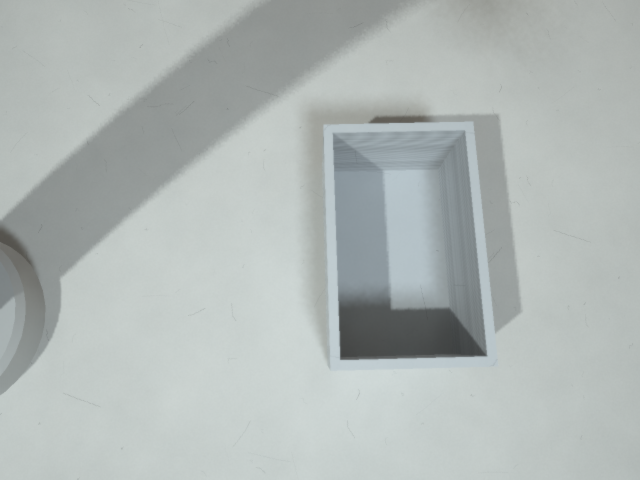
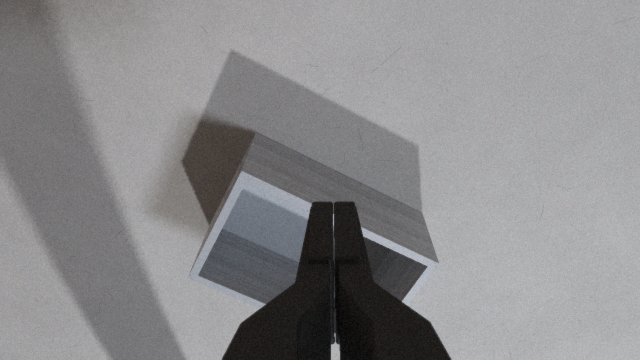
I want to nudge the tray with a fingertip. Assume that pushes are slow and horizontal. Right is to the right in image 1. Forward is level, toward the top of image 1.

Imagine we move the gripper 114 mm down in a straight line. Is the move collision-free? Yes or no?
Yes
